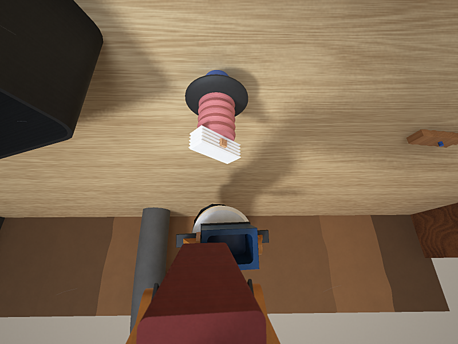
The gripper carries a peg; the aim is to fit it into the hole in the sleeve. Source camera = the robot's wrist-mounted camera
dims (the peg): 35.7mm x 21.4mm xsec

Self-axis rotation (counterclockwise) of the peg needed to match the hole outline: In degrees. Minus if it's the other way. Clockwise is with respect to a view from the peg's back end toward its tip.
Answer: +2

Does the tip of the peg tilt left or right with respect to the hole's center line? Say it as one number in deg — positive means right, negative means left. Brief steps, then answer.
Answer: Tip at (204, 257)
50 mm back along its center line: (204, 280)
If it were straight, that would be at (204, 280)
The difference has a component of 0.0 px left
At about 1.87 px/mm, that's 0.0 / 1.87 = 0.0 mm
Its back end leans asin(0.0 / 50) = 0° that way
So: 0

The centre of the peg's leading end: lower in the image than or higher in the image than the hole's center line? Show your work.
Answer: Tip at (204, 257), hole at (230, 249)
Gap along the axis ≈ 11.5 mm
Pushed straight in, it lands at (204, 253)
Its miss has a component of 3.5 px down in the image
Scale that way ≈ 1.26 px/mm
Offset = 3.5 / 1.26 = 2.8 mm
So: lower

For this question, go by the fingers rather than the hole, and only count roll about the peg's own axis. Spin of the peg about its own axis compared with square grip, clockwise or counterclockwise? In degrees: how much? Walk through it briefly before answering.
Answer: Across its tip, its midline runs from (181, 258) to (227, 256)
Square in the fingers, that would run from (181, 258) to (227, 256)
So it's rolled about 0°
So: 0°

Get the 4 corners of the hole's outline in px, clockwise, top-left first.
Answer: (207, 235), (252, 233), (253, 263), (207, 266)

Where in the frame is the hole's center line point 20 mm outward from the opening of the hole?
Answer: (233, 255)

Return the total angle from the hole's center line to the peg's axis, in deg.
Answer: 0
